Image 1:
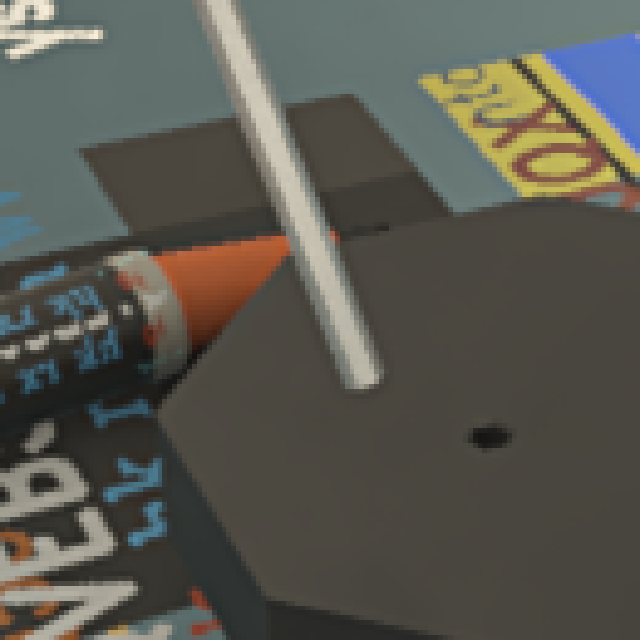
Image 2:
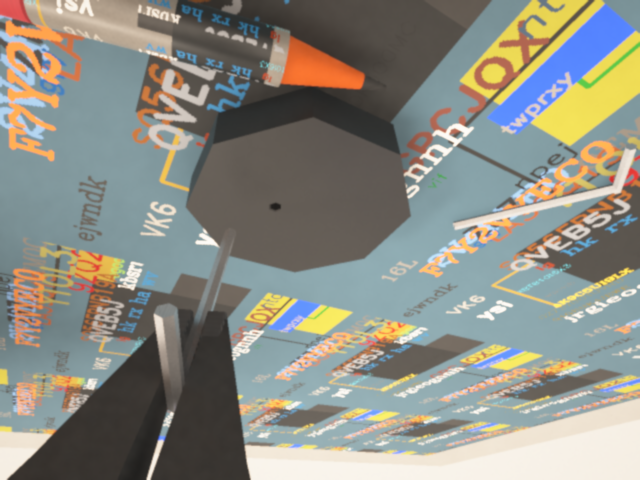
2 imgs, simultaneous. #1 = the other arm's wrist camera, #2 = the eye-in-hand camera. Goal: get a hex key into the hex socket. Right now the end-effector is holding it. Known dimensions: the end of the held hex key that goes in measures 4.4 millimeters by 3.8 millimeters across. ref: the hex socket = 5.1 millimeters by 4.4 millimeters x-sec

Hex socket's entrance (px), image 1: (489, 434)
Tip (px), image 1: (366, 381)
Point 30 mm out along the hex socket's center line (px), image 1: (487, 213)
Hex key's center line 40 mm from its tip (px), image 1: (231, 39)
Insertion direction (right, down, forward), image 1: [-0.06, 0.84, 0.55]
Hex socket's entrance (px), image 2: (275, 207)
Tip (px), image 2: (230, 232)
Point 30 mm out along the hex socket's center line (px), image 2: (274, 268)
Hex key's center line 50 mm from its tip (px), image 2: (201, 321)
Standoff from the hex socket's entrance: 15.4 mm
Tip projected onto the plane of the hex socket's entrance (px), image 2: (233, 202)
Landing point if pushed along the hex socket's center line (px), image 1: (370, 494)
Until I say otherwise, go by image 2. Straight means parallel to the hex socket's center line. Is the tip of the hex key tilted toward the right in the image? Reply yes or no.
yes
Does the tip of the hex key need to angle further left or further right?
Further left
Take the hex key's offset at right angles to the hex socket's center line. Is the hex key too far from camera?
No
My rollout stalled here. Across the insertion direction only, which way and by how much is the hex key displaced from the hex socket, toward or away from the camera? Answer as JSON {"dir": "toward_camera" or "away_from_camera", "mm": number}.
{"dir": "toward_camera", "mm": 1.3}
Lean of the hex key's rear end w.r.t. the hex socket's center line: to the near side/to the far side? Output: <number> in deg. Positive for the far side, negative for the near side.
-21
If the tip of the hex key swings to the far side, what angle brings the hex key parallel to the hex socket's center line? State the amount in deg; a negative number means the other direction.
-21
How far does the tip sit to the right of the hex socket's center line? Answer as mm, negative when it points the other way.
-17.1
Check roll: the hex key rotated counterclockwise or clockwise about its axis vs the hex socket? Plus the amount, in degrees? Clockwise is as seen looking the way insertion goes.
Can't tell exactly from this view: probably between 24° clockwise and 10° counterclockwise. A closer look or another angle would help.
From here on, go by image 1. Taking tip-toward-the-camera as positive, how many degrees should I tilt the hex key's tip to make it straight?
-13 degrees
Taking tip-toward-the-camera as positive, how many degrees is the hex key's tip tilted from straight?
13 degrees
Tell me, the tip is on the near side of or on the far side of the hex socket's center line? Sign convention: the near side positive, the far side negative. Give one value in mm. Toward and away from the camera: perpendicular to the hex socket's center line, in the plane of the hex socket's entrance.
10.5
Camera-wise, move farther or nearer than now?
Farther
